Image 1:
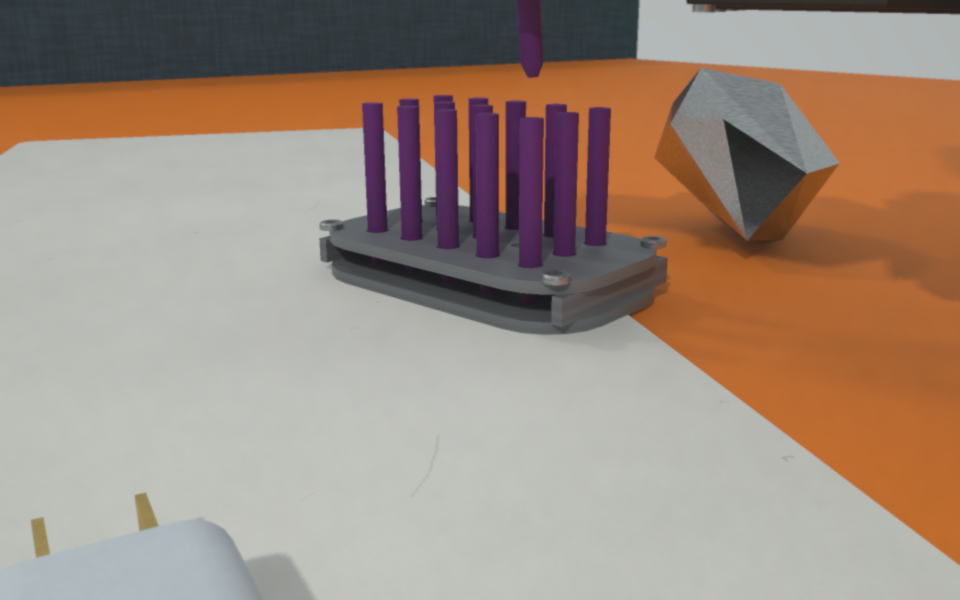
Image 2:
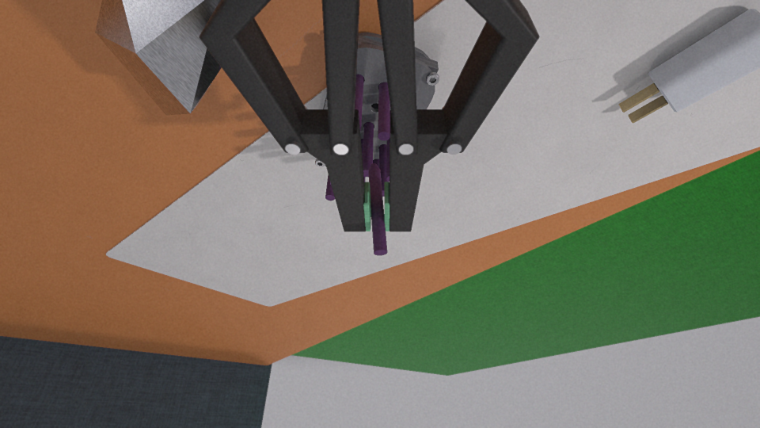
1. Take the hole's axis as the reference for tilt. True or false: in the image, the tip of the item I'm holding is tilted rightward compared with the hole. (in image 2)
False
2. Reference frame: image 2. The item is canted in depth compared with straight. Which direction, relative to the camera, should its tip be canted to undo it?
Away from the camera
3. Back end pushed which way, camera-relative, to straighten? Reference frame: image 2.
Toward the camera.
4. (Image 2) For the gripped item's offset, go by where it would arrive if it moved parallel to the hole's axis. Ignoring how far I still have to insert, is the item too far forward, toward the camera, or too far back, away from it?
It's too far forward.
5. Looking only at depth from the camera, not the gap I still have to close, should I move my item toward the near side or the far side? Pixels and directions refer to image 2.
Toward the far side.
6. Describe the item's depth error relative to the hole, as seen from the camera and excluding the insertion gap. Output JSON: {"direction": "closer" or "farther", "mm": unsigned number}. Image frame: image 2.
{"direction": "closer", "mm": 2.4}
